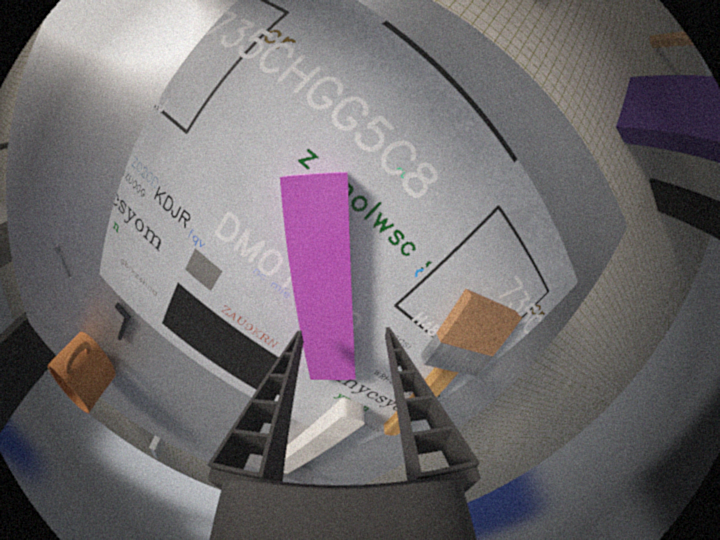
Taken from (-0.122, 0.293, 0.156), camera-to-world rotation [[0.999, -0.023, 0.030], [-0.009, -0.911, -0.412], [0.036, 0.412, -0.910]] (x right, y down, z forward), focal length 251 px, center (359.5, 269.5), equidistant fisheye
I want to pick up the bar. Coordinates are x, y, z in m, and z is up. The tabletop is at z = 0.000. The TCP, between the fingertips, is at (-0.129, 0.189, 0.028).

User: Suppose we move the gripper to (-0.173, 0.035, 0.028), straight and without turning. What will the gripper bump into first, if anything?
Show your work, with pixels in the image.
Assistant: Path of the gripper's tip: (343, 335) to (310, 442)
Height above the table: 0.028 m to 0.028 m
Nothing is in the way.
Answer: Nothing
